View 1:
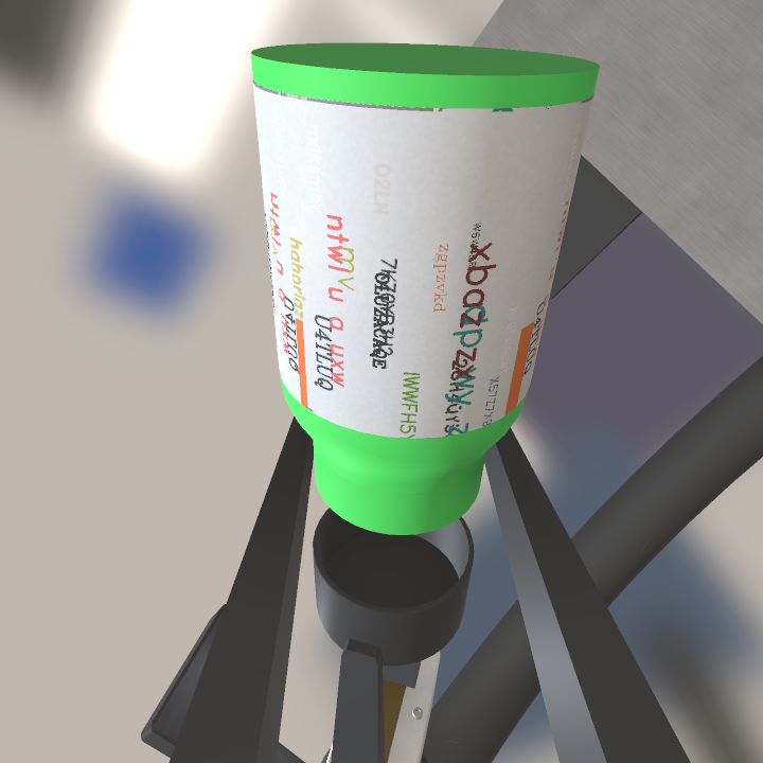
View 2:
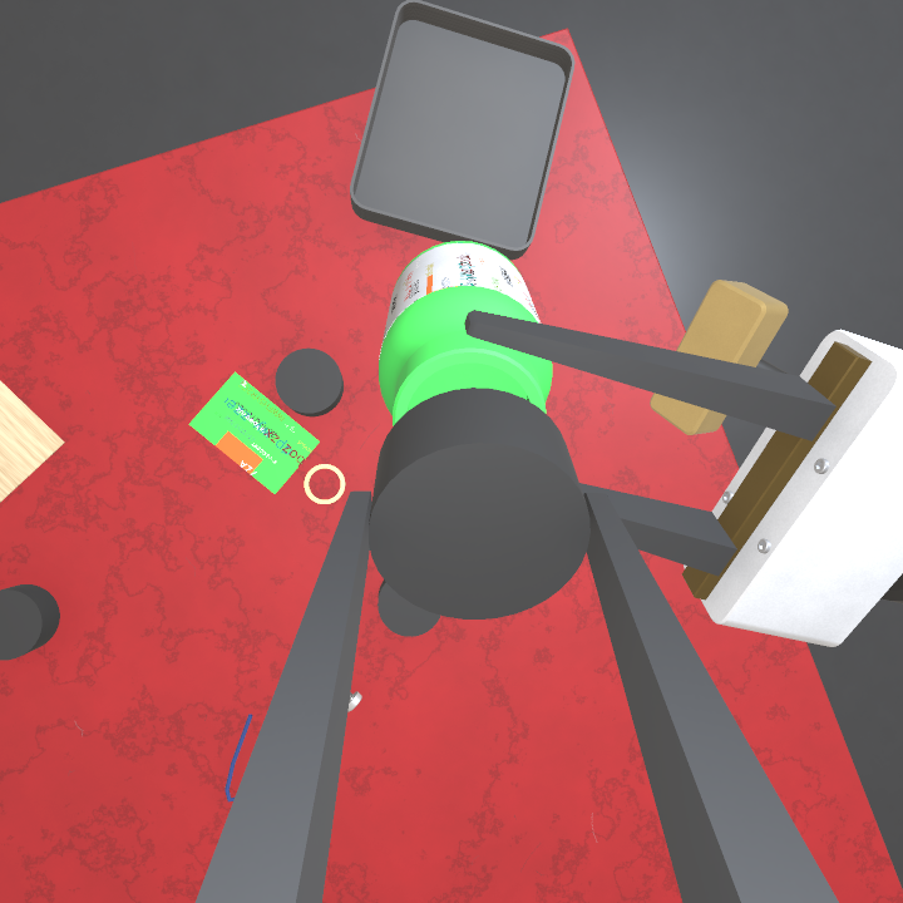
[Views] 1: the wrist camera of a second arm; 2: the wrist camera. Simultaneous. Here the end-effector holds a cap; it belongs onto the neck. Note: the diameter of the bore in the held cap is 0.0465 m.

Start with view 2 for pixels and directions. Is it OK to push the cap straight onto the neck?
Yes. It's lined up and straight, so slide it straight on.
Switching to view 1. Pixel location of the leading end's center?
(393, 540)
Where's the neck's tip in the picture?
(397, 472)
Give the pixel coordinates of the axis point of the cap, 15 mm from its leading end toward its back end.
(391, 571)
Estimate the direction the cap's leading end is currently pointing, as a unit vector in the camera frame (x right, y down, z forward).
[0.03, -0.83, -0.56]
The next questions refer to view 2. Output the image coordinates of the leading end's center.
(473, 474)
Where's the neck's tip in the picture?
(469, 421)
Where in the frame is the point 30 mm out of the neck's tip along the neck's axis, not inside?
(474, 476)
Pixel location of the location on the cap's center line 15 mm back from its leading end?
(476, 508)
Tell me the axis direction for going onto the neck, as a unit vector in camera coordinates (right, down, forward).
[-0.02, -0.51, 0.86]
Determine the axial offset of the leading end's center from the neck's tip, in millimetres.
29
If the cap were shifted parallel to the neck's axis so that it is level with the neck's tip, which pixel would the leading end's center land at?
(469, 421)
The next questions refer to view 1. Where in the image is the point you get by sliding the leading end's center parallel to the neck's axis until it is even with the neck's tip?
(397, 471)
